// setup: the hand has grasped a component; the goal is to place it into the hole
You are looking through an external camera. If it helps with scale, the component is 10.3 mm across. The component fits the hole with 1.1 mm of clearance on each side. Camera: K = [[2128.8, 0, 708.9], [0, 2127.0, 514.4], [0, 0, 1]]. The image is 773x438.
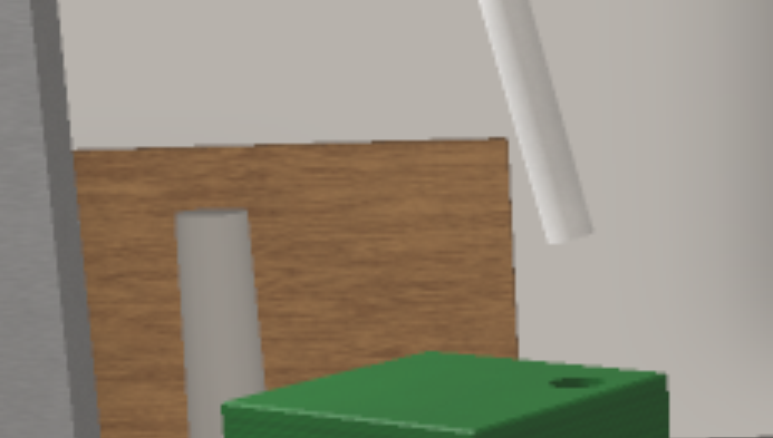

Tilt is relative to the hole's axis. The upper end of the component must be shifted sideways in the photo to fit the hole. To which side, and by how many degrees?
Right, 13°
